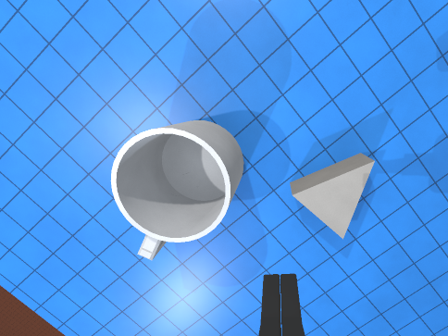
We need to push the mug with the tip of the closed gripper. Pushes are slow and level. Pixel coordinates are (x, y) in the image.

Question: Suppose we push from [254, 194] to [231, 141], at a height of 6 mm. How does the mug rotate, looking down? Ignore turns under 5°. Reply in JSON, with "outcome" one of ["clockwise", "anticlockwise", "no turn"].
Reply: {"outcome": "anticlockwise"}
